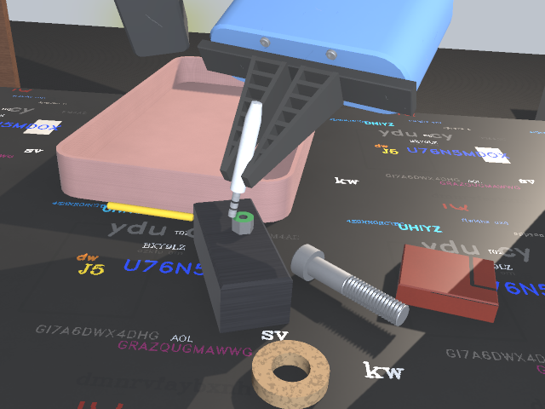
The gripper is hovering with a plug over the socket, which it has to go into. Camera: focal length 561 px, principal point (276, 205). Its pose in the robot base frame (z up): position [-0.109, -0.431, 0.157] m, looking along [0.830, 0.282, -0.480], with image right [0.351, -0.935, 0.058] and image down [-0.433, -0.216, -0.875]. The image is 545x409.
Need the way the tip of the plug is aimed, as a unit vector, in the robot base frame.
[-0.07, 0.16, -0.99]
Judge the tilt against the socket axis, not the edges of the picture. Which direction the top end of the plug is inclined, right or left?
It is inclined to the right.
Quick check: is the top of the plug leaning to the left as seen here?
No.
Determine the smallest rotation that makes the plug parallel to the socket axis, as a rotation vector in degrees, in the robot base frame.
[-9, -4, 0]
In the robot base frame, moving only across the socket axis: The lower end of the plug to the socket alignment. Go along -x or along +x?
+x
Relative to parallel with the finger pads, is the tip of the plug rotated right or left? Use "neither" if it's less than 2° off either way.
left
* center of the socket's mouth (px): (243, 217)
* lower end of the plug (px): (231, 216)
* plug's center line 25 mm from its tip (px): (242, 167)
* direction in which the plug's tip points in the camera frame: [-0.23, 0.86, 0.46]
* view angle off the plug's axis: 60°
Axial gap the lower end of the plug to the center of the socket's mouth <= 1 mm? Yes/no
yes
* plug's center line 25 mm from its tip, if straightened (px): (232, 165)
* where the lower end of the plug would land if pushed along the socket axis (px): (231, 217)
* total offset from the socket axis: 5.2 mm
